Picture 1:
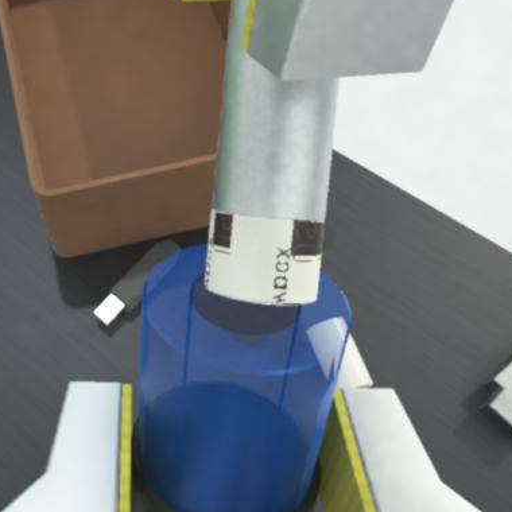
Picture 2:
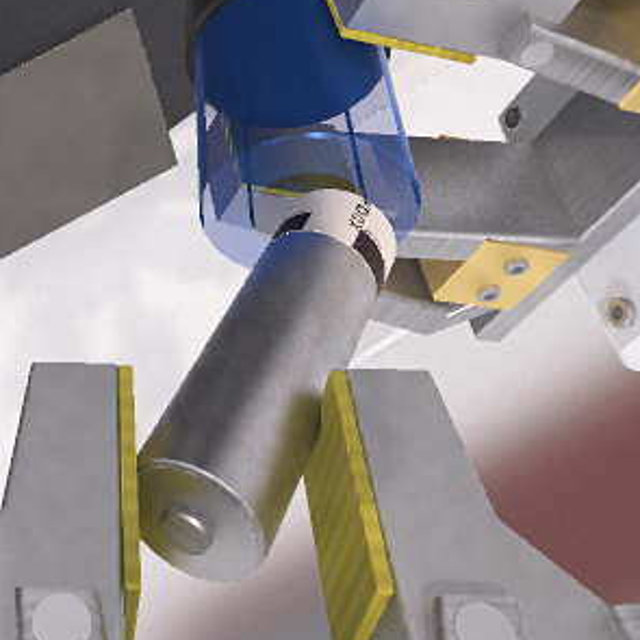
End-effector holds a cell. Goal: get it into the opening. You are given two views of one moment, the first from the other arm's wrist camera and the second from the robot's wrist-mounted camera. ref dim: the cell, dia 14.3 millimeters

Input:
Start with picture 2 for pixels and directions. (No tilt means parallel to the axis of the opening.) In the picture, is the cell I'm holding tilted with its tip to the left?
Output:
No
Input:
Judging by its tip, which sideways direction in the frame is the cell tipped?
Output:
Right
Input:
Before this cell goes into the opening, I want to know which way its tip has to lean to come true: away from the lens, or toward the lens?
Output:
Toward the lens
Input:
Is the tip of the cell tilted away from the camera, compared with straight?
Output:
Yes
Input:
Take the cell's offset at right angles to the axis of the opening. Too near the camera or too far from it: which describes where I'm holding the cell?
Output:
Too far from it.
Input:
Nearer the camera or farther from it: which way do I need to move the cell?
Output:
Nearer the camera.
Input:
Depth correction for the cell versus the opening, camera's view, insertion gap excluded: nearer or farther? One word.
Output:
nearer
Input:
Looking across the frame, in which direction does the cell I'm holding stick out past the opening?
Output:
To the right.
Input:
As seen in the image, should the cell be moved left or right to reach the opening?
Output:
Left
